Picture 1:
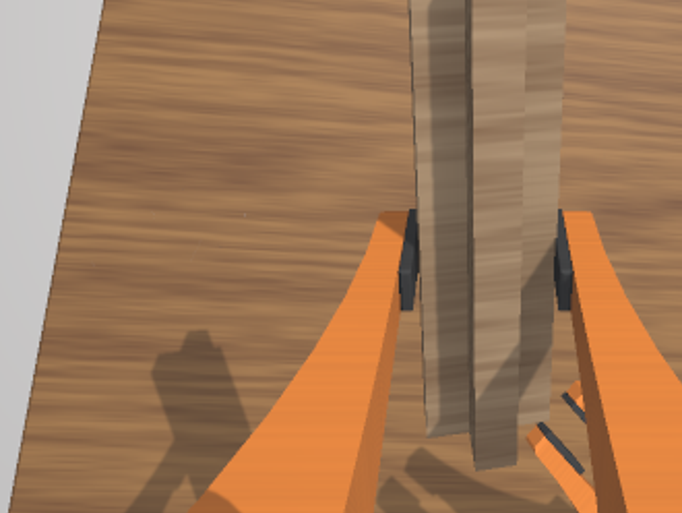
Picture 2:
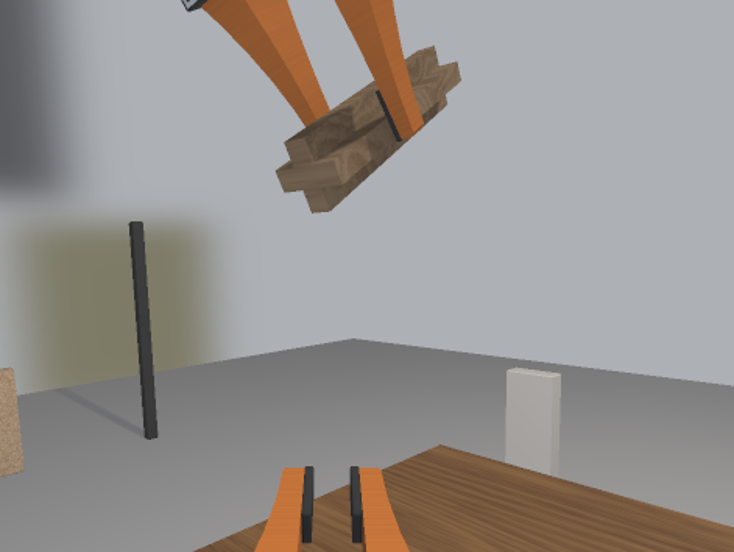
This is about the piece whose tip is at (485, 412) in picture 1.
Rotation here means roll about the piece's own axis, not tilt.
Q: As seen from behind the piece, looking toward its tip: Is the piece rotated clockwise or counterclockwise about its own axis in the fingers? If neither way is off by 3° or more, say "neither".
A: Counterclockwise
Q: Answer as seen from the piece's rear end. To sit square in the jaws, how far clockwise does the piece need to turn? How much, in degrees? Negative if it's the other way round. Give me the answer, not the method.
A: +9
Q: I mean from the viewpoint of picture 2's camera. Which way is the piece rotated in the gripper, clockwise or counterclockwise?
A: Clockwise
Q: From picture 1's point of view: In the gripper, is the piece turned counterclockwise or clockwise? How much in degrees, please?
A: Counterclockwise, 9°
